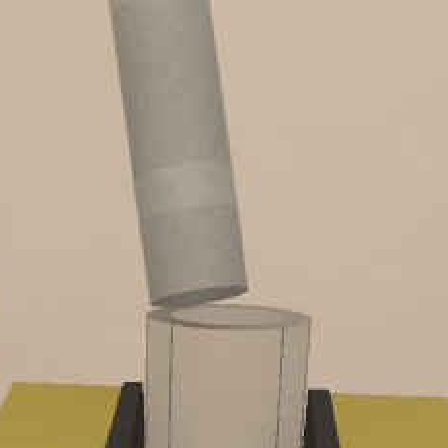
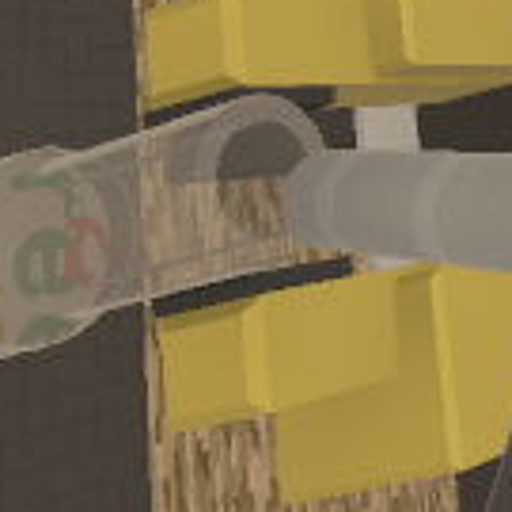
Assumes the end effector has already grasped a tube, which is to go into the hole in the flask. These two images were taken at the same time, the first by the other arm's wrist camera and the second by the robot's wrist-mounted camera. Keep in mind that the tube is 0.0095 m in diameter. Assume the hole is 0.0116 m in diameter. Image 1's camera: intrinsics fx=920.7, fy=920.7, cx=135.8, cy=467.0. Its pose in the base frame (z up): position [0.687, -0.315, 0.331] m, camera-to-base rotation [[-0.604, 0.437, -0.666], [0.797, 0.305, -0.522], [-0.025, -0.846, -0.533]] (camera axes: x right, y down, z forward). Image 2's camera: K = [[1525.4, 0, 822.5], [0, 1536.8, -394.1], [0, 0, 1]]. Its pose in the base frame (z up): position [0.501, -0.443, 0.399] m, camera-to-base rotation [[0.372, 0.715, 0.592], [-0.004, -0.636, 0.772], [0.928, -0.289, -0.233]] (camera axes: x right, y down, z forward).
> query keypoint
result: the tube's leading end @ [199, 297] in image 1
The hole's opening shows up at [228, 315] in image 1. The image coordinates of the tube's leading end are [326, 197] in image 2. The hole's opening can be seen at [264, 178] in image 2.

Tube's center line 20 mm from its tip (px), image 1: [170, 87]
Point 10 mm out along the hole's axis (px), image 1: [232, 213]
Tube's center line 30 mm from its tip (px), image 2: [476, 209]
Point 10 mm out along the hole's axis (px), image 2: [332, 158]
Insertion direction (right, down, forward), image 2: [-0.82, 0.36, 0.44]
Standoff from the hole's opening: 2.5 mm
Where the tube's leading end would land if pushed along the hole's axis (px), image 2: [309, 202]
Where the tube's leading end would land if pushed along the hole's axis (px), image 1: [198, 323]

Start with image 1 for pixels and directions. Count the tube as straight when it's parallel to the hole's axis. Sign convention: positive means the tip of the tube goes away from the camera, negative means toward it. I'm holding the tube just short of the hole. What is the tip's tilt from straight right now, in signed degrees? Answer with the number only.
-16

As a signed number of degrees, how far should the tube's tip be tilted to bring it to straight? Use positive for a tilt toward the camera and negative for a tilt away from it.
-16°

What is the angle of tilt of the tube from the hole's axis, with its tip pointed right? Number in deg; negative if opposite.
10

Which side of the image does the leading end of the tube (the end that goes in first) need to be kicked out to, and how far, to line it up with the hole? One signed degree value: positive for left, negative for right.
10°

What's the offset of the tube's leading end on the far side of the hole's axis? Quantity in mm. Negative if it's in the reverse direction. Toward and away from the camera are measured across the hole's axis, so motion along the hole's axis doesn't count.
-5.2

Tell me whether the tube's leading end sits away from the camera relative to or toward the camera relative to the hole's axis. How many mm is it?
Toward, 5.2 mm
